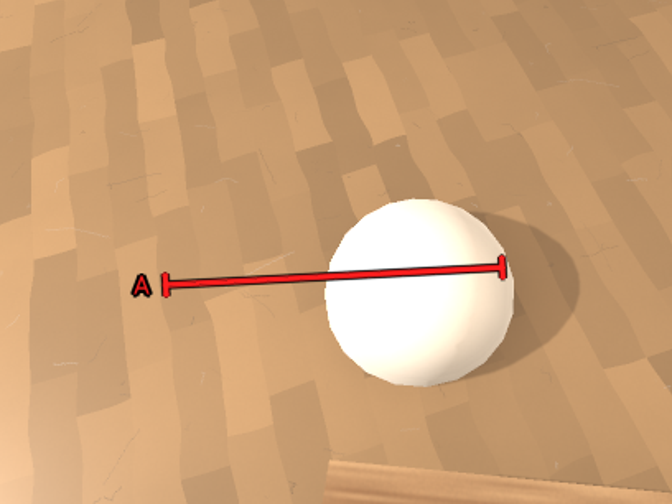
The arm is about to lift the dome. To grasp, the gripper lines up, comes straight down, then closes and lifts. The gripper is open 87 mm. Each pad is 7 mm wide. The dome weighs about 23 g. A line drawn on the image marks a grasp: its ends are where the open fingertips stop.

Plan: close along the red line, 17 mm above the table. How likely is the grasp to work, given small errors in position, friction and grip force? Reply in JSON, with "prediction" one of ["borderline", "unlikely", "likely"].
{"prediction": "unlikely"}
